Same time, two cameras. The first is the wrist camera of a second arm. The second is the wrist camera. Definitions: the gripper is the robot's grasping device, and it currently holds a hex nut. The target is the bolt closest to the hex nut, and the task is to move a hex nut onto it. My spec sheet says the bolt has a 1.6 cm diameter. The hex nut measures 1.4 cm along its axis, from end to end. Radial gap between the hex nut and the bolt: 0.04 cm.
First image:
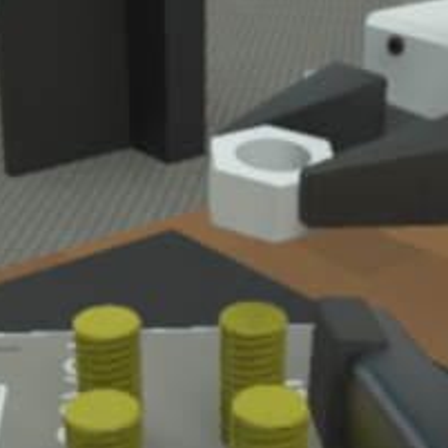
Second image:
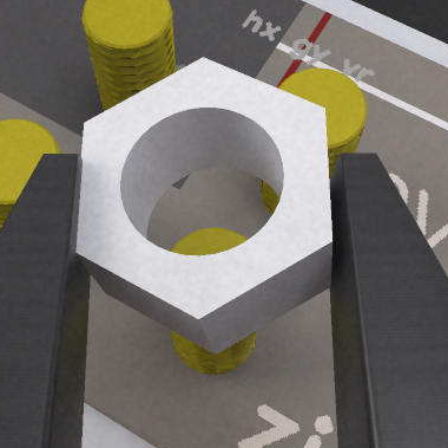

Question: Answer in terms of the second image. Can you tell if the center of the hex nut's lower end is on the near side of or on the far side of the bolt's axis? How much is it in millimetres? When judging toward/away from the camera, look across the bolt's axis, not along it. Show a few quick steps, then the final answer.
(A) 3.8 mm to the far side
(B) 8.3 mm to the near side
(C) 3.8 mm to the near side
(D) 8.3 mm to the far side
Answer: The second image: bottom at [216, 231], bolt at [214, 274]
The first image: bottom at [267, 210], bolt at [253, 316]
Let g be the gap along the axis, d the offset away from the second image's camera, and s the offset to the right in the second image
s ≈ 0.2 mm
In the second image it looks 5.0 mm out along the axis: 0.34 g + 0.94 d = 5.0
In the first image it looks 23.5 mm out along the axis: 0.89 g - 0.27 d + 0.38 s = 23.5
Solving: g = 25.2 mm, d = -3.8 mm
Answer: C
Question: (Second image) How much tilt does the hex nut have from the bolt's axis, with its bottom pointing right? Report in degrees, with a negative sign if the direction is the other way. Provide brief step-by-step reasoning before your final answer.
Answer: Bottom at [216, 231]
10 mm back along its center line: [205, 193]
If it were straight, that would be at [217, 194]
The difference has a component of 12.1 px left
At about 9.47 px/mm, that's 12.1 / 9.47 = 1.3 mm
Its upper end leans asin(1.3 / 10) = 7° that way, so its bottom points right
Answer: 7
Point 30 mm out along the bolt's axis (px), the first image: [254, 193]
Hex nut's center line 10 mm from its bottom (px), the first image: [271, 169]
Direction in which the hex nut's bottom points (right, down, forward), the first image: [-0.02, 0.85, 0.52]
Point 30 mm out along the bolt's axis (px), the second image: [216, 184]
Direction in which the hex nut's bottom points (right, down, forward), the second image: [0.14, 0.40, 0.90]
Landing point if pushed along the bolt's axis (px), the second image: [215, 298]
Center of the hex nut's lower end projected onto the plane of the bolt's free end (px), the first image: [265, 312]
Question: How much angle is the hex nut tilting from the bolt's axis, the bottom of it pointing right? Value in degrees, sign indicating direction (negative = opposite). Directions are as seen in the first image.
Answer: -4
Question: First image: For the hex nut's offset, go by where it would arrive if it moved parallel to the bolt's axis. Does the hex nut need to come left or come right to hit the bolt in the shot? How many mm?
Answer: Left, 2.9 mm
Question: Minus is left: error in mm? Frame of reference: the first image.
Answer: 2.9 mm
